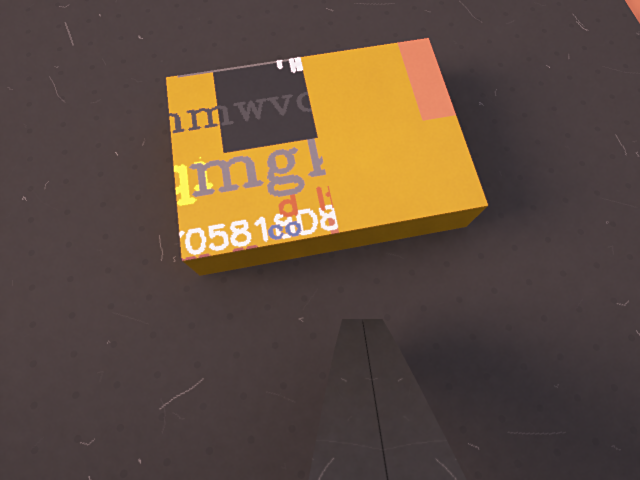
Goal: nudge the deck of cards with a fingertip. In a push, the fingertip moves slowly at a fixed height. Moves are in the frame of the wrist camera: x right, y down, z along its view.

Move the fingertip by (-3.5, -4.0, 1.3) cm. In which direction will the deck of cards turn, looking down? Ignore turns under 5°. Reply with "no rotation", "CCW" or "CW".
CW

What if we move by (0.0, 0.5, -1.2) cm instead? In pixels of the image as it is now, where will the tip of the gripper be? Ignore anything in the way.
(365, 377)
